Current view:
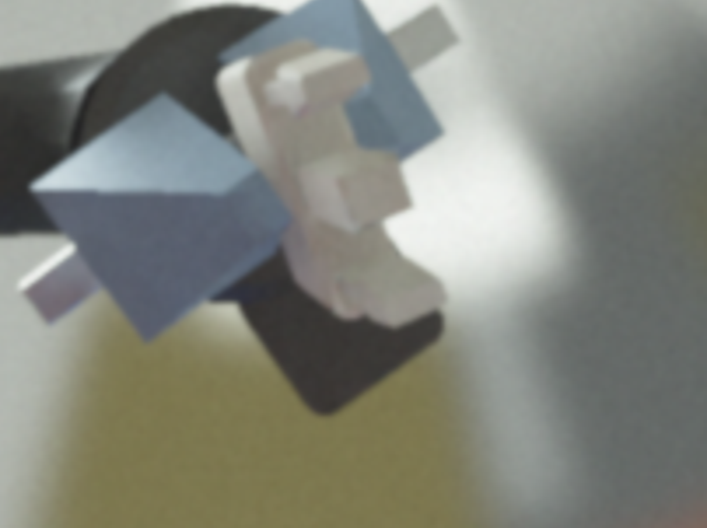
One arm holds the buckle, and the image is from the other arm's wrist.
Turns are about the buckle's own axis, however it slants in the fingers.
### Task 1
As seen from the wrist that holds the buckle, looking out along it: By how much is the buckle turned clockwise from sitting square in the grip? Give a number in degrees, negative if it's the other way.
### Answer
-12
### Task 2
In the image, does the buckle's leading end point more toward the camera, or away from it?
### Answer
toward
